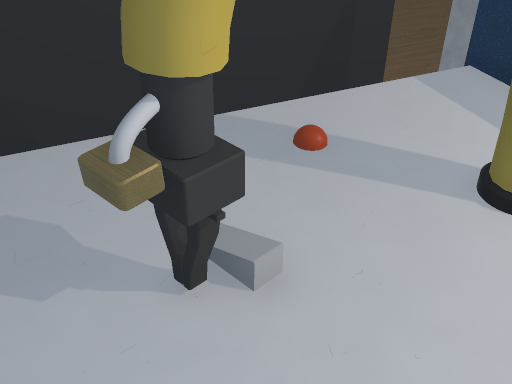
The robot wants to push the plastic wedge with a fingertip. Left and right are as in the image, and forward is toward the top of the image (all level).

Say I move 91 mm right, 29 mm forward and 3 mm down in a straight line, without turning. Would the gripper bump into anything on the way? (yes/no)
yes
